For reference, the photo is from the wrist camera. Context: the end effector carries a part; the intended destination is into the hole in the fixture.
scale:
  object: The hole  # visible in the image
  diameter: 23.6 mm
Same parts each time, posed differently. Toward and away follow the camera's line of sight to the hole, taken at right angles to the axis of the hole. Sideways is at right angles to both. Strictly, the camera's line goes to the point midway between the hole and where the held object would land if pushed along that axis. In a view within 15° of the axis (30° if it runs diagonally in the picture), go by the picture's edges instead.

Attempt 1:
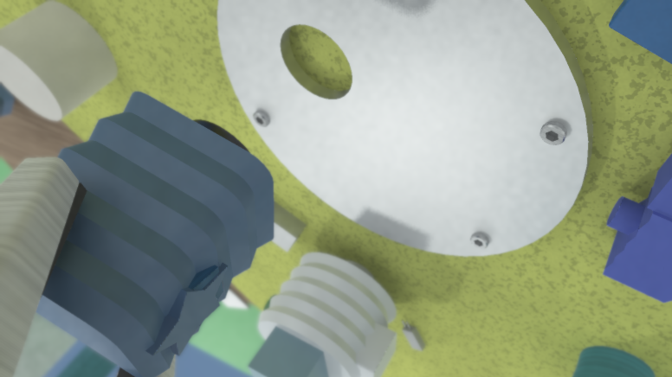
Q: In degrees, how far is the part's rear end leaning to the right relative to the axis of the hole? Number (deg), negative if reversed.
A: 0
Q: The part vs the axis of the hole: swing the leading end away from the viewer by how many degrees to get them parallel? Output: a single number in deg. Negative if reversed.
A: 0

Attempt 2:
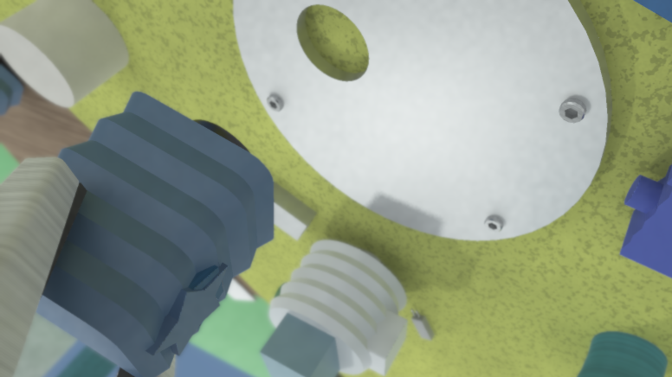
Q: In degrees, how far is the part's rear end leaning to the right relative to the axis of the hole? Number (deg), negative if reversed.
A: 0
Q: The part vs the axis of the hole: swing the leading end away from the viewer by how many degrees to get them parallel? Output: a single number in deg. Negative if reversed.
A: 0

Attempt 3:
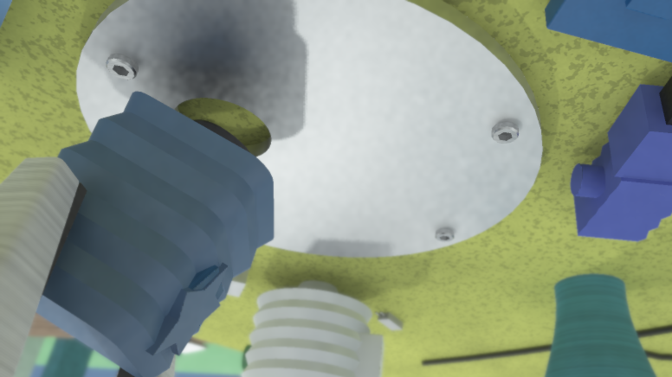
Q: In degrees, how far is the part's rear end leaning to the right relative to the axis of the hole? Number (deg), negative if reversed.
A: -24

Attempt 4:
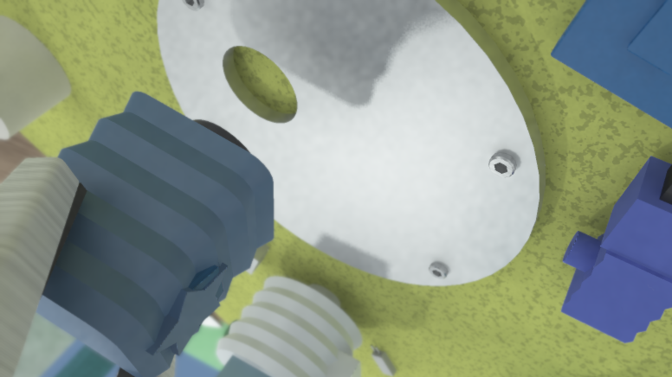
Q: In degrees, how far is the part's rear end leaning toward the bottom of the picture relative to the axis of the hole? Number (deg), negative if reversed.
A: 1
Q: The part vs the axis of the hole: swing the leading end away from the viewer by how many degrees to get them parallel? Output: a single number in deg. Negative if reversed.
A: 1
